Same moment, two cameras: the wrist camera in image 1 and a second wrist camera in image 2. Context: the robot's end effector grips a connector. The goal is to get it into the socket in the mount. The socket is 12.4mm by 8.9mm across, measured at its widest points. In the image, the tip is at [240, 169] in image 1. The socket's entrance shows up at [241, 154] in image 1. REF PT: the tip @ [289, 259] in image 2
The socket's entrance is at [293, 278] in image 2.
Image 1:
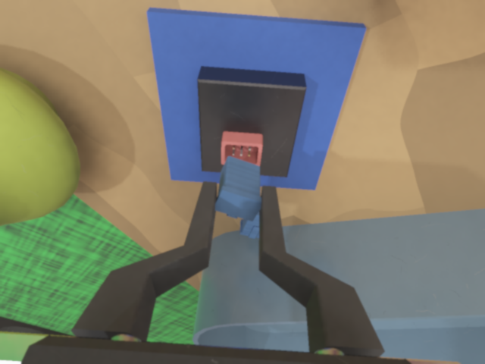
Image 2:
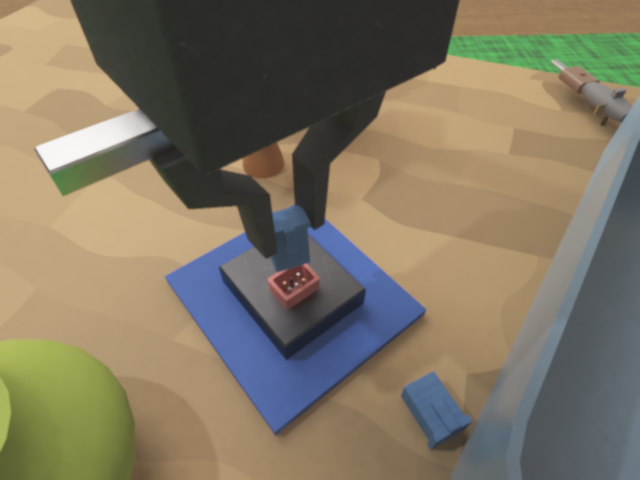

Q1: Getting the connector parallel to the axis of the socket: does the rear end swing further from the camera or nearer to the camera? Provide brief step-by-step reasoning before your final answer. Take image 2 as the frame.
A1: If it were straight, the connector would be seen about 38° from end-on
It's seen about 42° from end-on
Its rear end leans 42 - 38 = 4° further from the camera, so its tip points nearer to the camera
Final answer: Nearer
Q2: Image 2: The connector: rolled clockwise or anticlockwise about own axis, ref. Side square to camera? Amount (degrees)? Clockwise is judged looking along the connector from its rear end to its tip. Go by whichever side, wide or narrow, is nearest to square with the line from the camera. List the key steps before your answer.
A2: Across its tip, its midline runs from [272, 264] to [306, 254]
Square to the camera, that would run from [272, 261] to [307, 256]
So it's rolled about 12° anticlockwise
Final answer: Anticlockwise, 12 degrees
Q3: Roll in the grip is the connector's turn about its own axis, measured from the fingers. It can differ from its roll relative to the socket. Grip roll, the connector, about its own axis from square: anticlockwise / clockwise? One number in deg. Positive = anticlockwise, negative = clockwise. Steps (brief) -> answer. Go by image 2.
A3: Across its tip, its midline runs from [272, 264] to [306, 254]
Square in the fingers, that would run from [275, 268] to [304, 250]
So it's rolled about 18° clockwise
Final answer: -18
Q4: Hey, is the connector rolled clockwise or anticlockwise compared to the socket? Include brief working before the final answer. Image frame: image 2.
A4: Across its tip, its midline runs from [272, 264] to [306, 254]
Matched to the socket, that would run from [275, 268] to [304, 250]
So it's rolled about 18° clockwise
Final answer: Clockwise
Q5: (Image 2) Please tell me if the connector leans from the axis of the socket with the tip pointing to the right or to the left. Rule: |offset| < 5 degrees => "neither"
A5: neither
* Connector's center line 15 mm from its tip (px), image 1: [238, 199]
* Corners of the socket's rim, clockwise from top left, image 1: [224, 144], [258, 146], [256, 164], [224, 162]
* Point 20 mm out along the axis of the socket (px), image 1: [238, 194]
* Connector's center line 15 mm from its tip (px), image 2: [285, 226]
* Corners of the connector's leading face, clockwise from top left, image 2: [269, 255], [302, 245], [311, 262], [276, 273]
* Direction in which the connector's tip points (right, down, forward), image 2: [0.04, 0.70, 0.71]
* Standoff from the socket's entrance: 9.6 mm
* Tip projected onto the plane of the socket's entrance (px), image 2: [291, 276]
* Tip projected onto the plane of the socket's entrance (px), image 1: [241, 151]
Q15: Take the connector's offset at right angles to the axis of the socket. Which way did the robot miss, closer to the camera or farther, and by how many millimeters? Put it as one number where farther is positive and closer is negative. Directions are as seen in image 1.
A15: -1.5 mm
